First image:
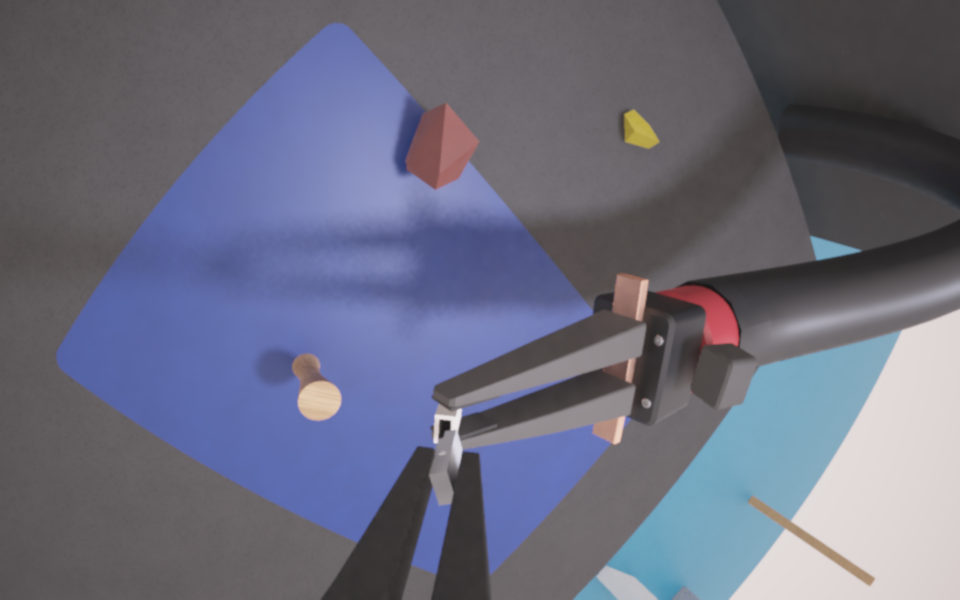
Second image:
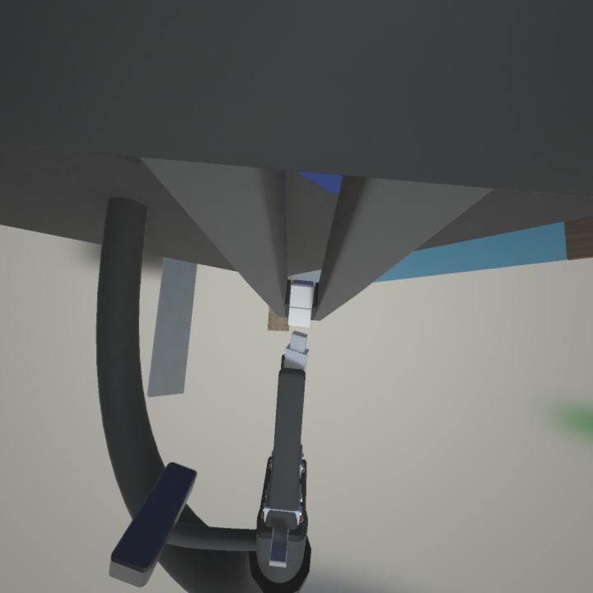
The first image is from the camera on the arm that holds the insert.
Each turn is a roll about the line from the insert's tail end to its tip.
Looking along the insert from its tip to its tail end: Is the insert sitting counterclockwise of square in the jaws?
no
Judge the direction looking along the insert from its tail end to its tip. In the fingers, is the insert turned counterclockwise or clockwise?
counterclockwise
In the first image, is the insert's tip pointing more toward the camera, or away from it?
away
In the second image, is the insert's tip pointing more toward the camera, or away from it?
toward
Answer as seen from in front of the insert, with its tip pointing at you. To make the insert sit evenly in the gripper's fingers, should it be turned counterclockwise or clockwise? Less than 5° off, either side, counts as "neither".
counterclockwise
